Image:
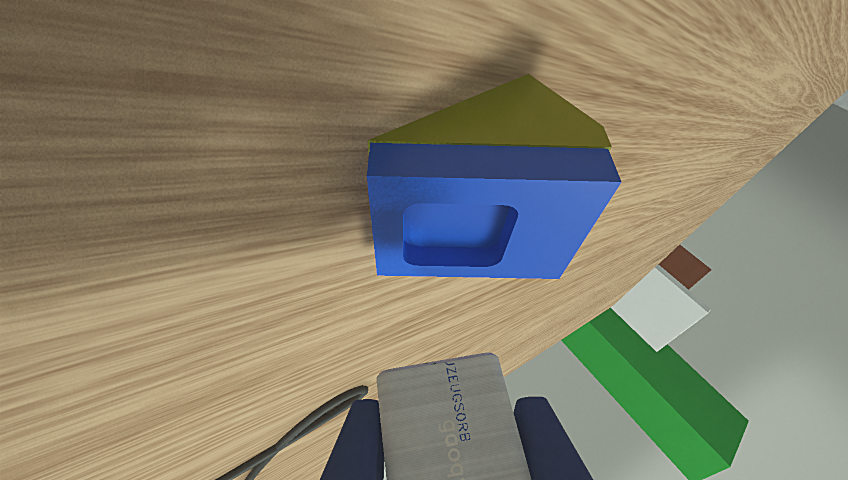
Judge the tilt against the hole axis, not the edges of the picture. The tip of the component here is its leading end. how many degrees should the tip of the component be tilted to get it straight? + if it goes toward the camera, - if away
-4°
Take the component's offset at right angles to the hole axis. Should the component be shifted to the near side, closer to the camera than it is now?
Yes
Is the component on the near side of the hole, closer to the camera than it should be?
No
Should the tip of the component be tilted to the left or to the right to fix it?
The tip should be tilted to the right.
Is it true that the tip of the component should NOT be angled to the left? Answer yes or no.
yes
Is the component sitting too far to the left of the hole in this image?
Yes
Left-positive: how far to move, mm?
-6 mm
